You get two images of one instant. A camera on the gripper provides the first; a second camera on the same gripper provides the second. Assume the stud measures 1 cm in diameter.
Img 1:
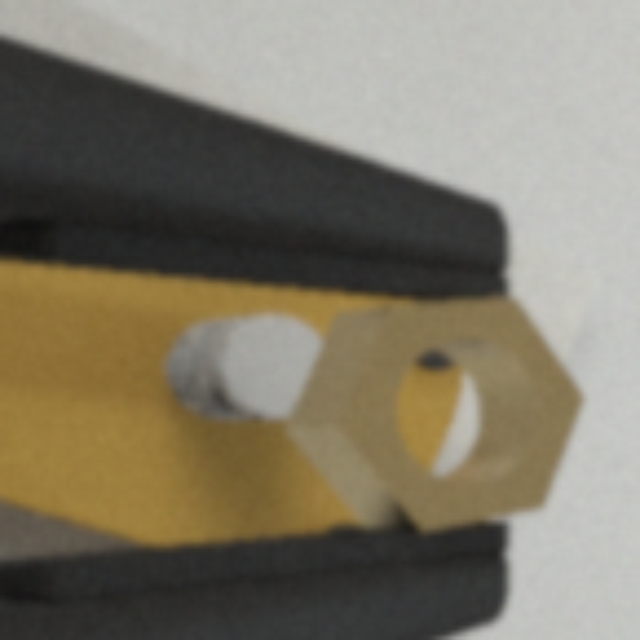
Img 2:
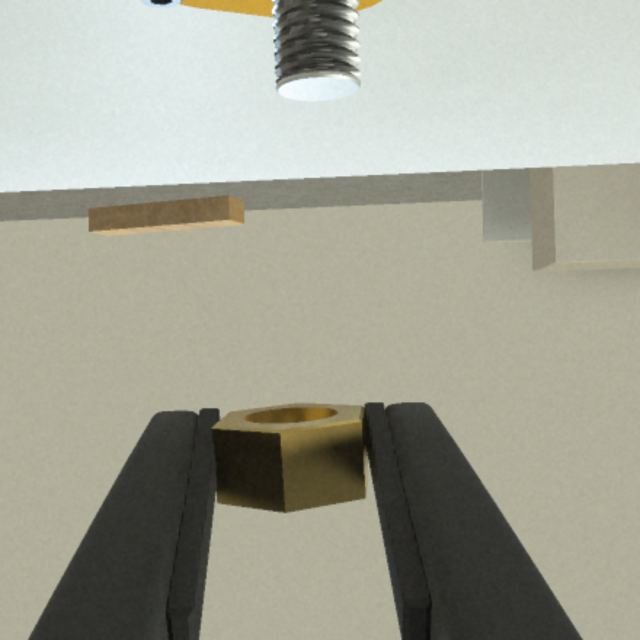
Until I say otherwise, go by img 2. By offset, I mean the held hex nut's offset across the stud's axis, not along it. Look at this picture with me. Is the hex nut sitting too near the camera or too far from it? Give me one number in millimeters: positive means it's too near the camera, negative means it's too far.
+2.3 mm

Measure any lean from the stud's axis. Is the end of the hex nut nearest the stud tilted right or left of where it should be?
left

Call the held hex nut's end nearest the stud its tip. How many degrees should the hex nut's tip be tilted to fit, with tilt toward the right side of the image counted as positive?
1.6°

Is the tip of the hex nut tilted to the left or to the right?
The tip is tilted to the left.

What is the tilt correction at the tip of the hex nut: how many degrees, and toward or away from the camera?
4.7° away from the camera

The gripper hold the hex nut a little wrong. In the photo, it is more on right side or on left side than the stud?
Left side

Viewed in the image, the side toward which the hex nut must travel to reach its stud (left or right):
Right

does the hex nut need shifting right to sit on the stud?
yes
